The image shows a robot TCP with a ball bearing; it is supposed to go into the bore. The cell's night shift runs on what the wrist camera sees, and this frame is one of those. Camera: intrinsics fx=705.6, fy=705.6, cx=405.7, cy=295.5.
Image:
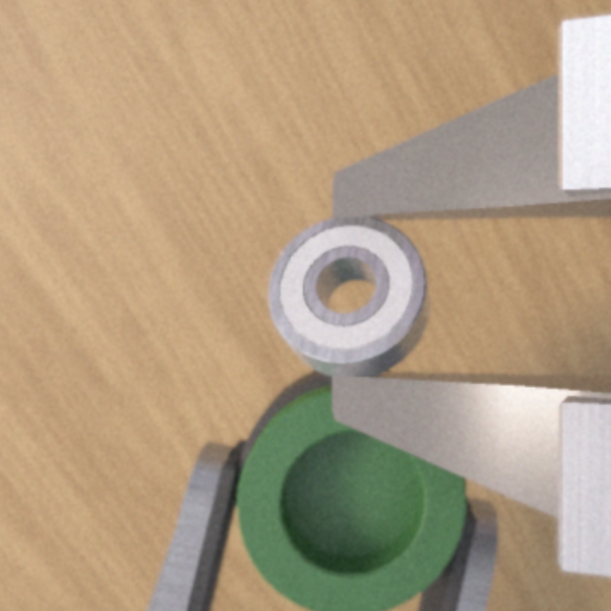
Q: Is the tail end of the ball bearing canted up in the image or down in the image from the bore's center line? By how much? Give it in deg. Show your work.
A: Leading end at (355, 306)
10 mm back along its center line: (342, 276)
If it were straight, that would be at (357, 307)
The difference has a component of 31.5 px up in the image
At about 8.29 px/mm, that's 31.5 / 8.29 = 3.8 mm
Its tail end leans asin(3.8 / 10) = 22° that way, so its leading end points down in the image
Final answer: up, 22 degrees
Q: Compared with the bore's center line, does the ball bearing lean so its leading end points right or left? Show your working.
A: Leading end at (355, 306)
10 mm back along its center line: (342, 276)
If it were straight, that would be at (357, 307)
The difference has a component of 15.2 px left
At about 8.31 px/mm, that's 15.2 / 8.31 = 1.8 mm
Its tail end leans asin(1.8 / 10) = 10° that way, so its leading end points right
Final answer: right
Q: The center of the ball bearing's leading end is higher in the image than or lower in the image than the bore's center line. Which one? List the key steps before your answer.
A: Leading end at (355, 306), bore at (353, 503)
Gap along the axis ≈ 7.0 mm
Pushed straight in, it lands at (354, 305)
Its miss has a component of 198.0 px up in the image
Scale that way ≈ 6.94 px/mm
Offset = 198.0 / 6.94 = 28.5 mm
Final answer: higher
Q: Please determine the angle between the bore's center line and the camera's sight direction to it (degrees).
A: 16 degrees
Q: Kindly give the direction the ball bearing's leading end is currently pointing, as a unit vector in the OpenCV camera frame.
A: [0.10, 0.38, 0.92]
